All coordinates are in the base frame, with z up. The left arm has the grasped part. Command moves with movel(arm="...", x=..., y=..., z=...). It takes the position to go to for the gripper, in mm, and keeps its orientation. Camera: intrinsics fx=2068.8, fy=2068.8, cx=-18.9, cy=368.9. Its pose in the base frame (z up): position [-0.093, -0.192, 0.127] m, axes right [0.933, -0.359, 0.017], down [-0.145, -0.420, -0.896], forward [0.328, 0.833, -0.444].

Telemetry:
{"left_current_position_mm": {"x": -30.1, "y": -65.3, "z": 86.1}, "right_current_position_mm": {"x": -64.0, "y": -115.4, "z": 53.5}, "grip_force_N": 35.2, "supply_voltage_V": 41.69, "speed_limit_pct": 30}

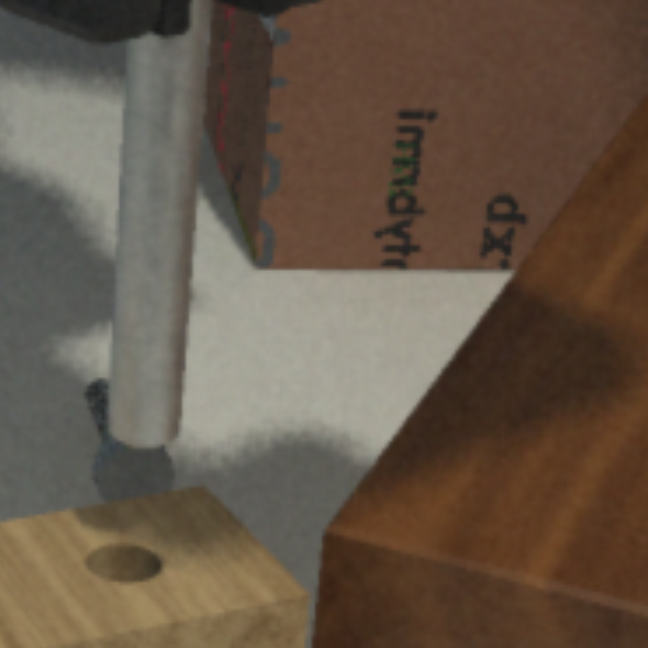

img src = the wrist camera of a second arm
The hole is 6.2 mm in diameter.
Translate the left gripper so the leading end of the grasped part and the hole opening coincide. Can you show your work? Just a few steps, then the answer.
Now at {"x": -30.1, "y": -65.3, "z": 86.1}
Move by {"x": -1.3, "y": -0.4, "z": -11.4}
x: -30.1 - 1.3 = -31.4
y: -65.3 - 0.4 = -65.7
z: 86.1 - 11.4 = 74.7
=> movel(arm="left", x=-31.4, y=-65.7, z=74.7)
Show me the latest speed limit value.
30%
